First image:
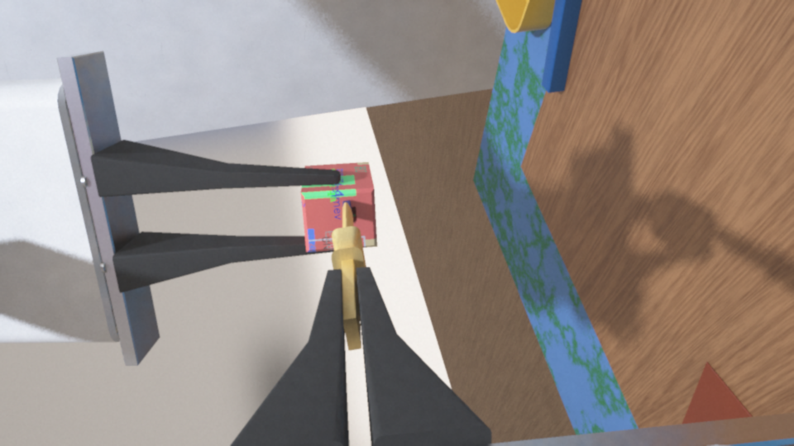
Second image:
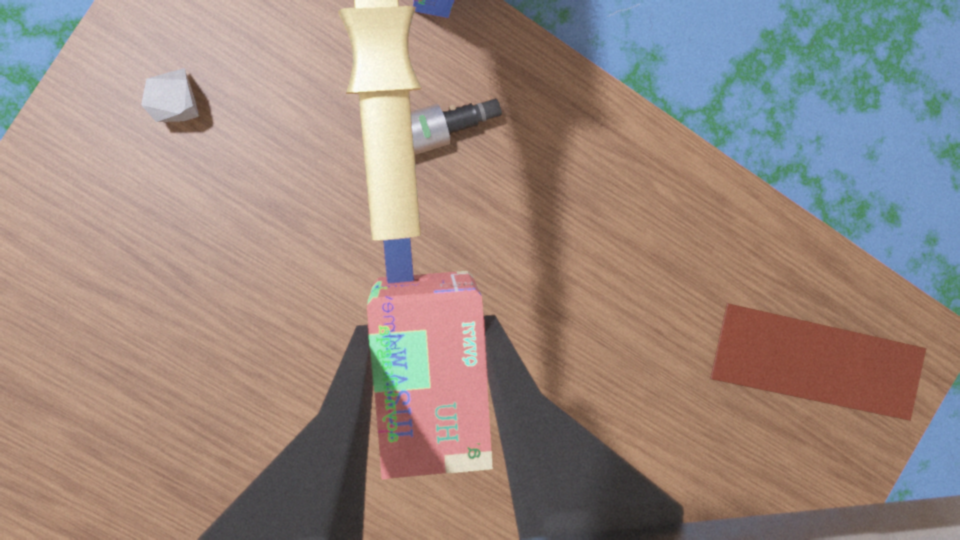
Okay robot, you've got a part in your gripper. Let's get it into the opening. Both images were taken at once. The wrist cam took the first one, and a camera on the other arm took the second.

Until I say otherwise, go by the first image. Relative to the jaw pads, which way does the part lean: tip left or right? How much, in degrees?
Right, 1°
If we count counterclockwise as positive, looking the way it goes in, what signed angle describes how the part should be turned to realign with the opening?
-6°
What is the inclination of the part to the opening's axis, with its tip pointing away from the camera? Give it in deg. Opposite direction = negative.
0
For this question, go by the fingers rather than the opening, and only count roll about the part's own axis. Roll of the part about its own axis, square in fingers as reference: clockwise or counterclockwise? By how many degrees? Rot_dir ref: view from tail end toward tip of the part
Counterclockwise, 6°
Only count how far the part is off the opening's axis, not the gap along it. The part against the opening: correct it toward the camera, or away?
away
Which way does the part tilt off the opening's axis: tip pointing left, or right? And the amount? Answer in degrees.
Right, 1°
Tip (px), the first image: [347, 207]
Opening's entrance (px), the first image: [352, 215]
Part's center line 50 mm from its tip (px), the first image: [349, 264]
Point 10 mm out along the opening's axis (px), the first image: [353, 224]
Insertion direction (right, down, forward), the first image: [-0.10, -0.34, 0.93]
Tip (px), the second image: [400, 281]
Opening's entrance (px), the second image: [414, 280]
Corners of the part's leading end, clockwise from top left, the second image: [386, 281], [413, 279], [414, 281], [387, 284]
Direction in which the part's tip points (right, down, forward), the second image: [0.07, 0.98, 0.17]
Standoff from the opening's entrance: 0 mm
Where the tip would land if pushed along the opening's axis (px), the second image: [400, 282]
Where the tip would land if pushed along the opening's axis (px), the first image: [347, 207]
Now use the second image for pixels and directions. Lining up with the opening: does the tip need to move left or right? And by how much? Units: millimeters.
Right, 3 mm
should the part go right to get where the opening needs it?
yes
